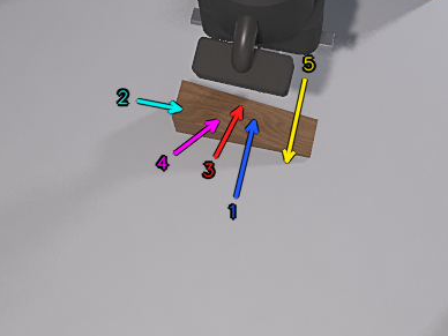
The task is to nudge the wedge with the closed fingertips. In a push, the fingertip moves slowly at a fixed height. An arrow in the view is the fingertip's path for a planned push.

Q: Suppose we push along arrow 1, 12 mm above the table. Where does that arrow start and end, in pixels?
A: From (236, 196) to (253, 121)

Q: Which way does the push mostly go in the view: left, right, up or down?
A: up

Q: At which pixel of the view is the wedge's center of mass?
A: (228, 117)

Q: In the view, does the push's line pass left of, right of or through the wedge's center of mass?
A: Right of it

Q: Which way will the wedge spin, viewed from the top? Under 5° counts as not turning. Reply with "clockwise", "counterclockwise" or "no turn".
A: counterclockwise
